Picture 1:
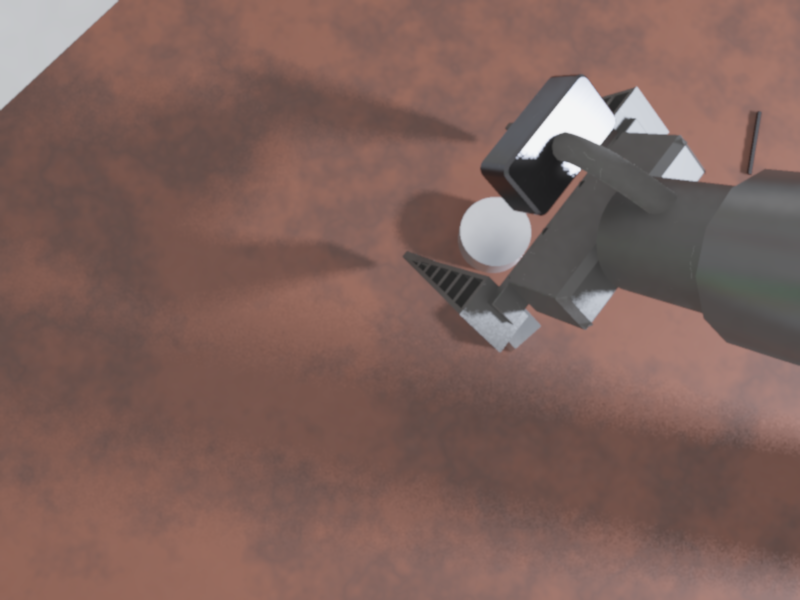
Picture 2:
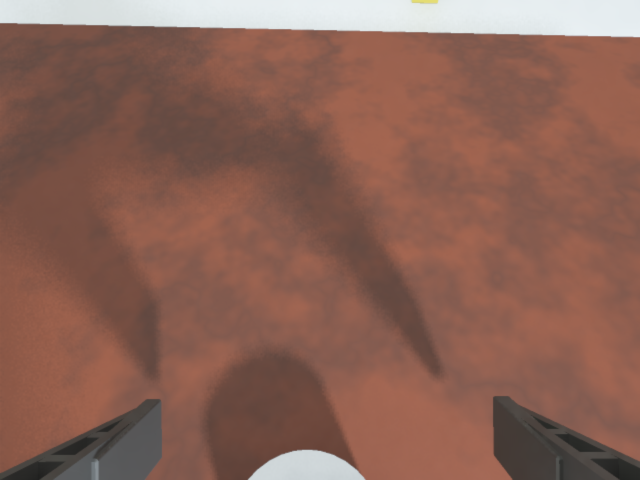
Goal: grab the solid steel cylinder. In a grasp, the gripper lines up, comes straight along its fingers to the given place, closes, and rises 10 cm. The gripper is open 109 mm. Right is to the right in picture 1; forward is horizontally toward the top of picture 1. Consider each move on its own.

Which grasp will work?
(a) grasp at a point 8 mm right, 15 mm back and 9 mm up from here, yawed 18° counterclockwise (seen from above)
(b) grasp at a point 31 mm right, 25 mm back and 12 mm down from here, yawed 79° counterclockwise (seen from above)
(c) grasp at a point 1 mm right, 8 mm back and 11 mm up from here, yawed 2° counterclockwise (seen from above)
(b)
